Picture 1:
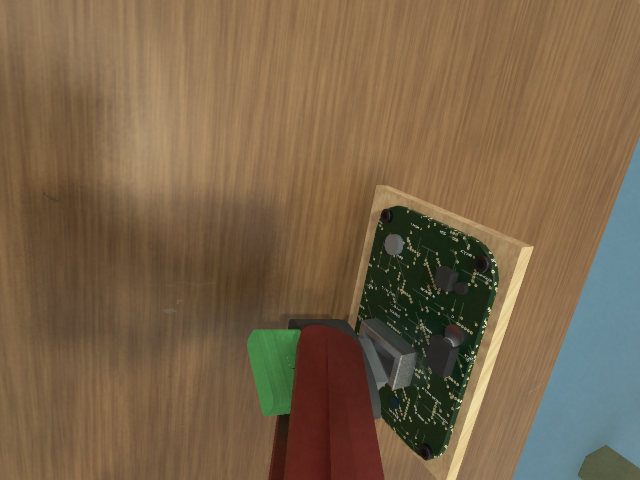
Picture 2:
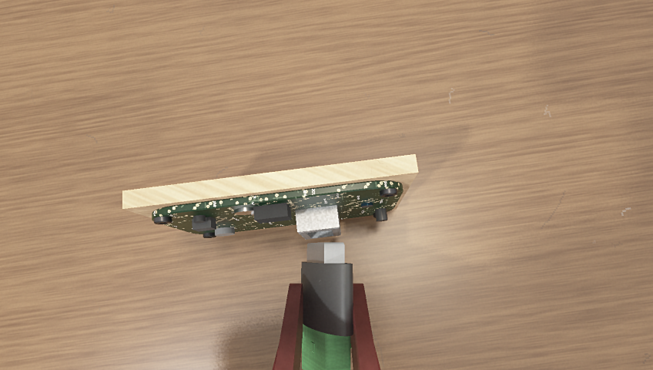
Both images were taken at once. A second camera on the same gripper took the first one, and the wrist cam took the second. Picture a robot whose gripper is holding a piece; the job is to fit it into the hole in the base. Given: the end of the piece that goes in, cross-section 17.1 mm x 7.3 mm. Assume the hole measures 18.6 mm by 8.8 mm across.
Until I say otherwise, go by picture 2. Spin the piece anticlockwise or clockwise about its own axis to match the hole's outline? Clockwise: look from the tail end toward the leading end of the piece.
Anticlockwise

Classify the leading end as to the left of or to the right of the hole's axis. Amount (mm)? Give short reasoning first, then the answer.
Leading end at (324, 242), hole at (320, 234)
Gap along the axis ≈ 3.5 mm
Pushed straight in, it lands at (323, 232)
Its miss has a component of 3.0 px to the right
Scale that way ≈ 2.79 px/mm
Offset = 3.0 / 2.79 = 1.1 mm
Final answer: 1.1 mm right

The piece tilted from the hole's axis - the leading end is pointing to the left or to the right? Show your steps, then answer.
Leading end at (324, 242)
30 mm back along its center line: (324, 331)
If it were straight, that would be at (334, 331)
The difference has a component of 9.9 px to the left
At about 2.95 px/mm, that's 9.9 / 2.95 = 3.4 mm
Its tail end leans asin(3.4 / 30) = 7° that way, so its leading end points to the right
Final answer: Right

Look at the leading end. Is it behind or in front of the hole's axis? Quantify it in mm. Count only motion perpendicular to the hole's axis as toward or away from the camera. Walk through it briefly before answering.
Picture 2: leading end at (324, 242), hole at (320, 234)
Picture 1: leading end at (374, 364), hole at (376, 353)
Let g be the gap along the axis, d the offset away from picture 2's camera, and s the offset to the right in picture 2
s ≈ 1.1 mm
In picture 2 it looks 3.1 mm out along the axis: 0.99 g + 0.11 d = 3.1
In picture 1 it looks 3.5 mm across the axis (down is positive): -0.69 d + 0.73 s = 3.5
Solving: g = 3.6 mm, d = -3.9 mm
Final answer: 3.9 mm in front

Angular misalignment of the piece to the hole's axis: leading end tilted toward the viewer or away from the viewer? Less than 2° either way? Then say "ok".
Toward

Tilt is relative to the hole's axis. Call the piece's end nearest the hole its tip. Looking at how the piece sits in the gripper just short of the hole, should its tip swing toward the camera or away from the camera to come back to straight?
Its tip should swing 4° away from the camera.

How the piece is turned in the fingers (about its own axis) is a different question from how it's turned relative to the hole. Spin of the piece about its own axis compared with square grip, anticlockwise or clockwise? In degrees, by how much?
22° clockwise

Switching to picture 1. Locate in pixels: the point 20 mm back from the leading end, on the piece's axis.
(326, 367)

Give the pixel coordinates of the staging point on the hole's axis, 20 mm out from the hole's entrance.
(330, 363)

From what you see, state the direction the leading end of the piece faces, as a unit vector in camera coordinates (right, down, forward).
[0.85, 0.10, 0.51]

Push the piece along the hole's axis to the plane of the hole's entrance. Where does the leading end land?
(382, 362)
